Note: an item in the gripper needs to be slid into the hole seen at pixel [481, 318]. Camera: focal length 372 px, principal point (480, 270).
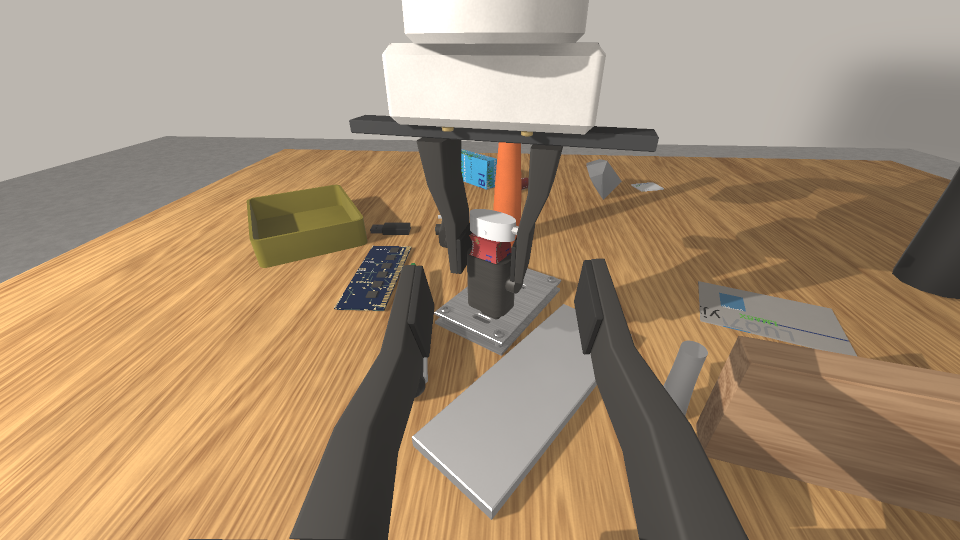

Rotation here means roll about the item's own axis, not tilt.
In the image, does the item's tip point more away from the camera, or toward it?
away
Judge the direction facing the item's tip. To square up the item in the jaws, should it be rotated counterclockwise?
no
